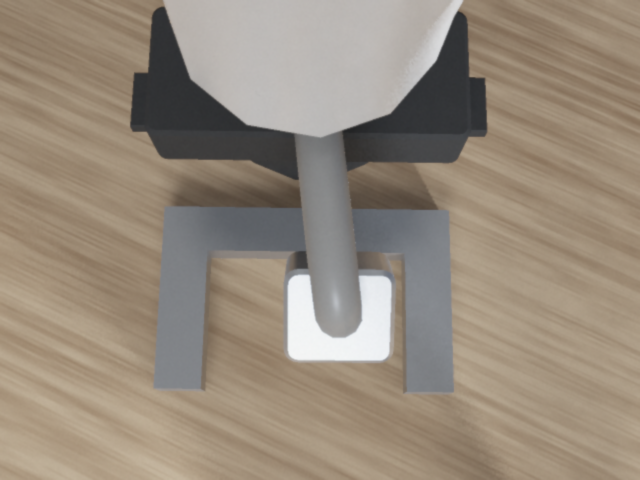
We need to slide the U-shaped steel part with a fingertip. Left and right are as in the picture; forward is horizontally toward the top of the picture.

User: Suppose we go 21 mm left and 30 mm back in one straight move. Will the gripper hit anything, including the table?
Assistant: Yes.
